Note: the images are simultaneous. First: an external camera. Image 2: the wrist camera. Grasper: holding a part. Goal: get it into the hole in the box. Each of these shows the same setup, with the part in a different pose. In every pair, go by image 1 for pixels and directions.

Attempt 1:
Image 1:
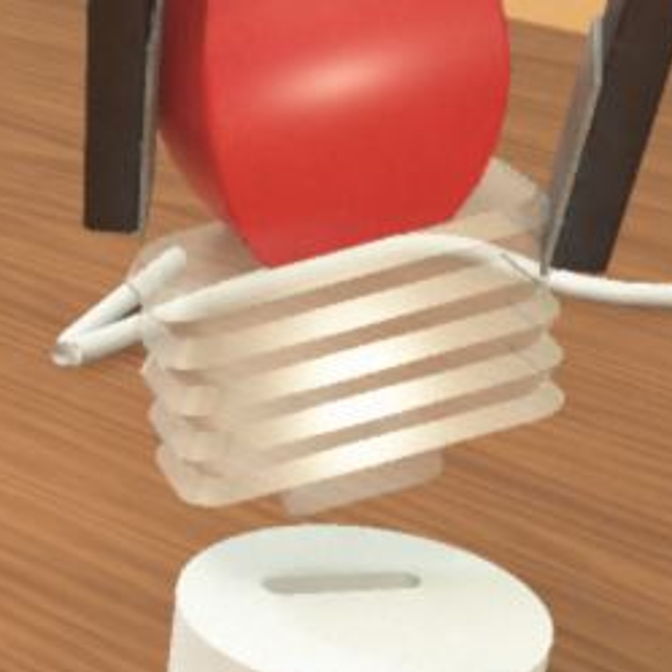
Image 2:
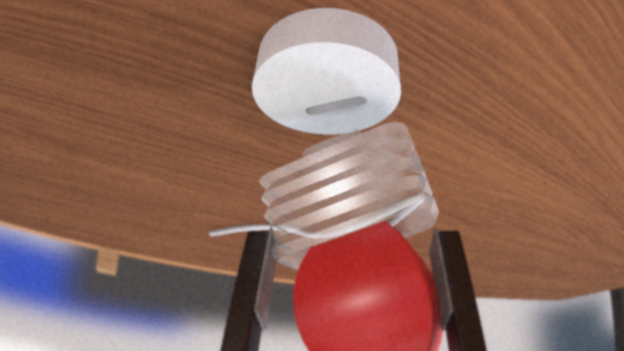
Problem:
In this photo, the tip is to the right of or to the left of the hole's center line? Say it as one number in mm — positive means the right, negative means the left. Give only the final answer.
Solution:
1
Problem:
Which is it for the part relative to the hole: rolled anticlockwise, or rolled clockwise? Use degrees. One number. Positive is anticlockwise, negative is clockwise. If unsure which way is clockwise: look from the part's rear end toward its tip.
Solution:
-0.1
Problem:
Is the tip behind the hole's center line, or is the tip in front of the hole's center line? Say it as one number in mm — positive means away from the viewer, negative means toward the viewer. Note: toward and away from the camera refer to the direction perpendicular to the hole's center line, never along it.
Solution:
6

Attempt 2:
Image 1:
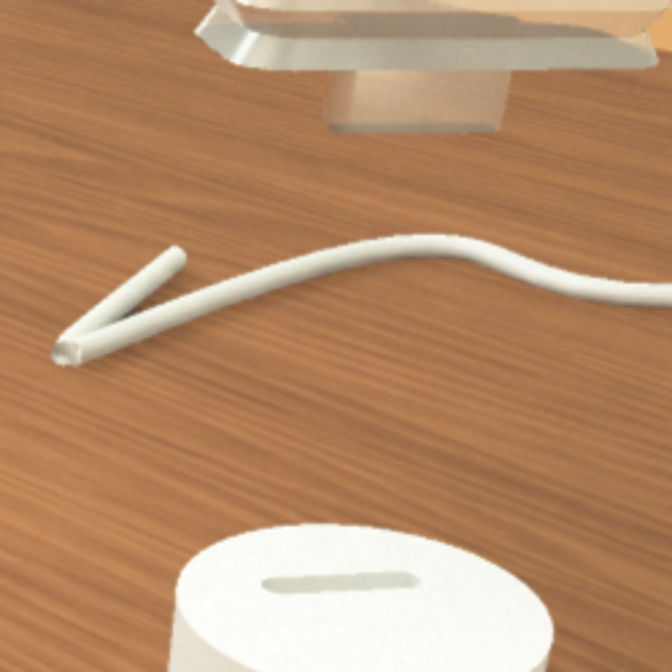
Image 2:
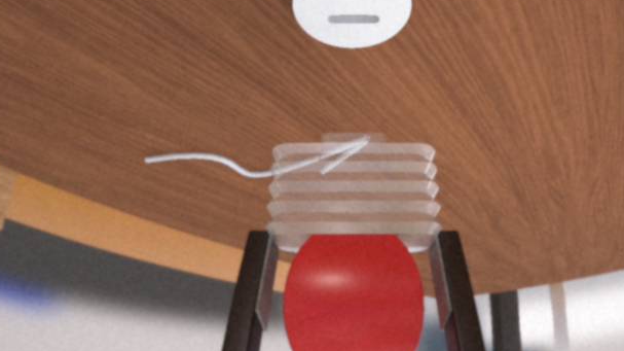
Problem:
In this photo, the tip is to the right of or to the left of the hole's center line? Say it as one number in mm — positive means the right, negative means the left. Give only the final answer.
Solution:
0
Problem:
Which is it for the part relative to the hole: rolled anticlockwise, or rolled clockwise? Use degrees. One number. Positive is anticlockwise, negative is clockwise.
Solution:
0.0
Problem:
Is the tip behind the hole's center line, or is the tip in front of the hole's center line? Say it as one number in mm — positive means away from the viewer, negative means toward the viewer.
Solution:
0
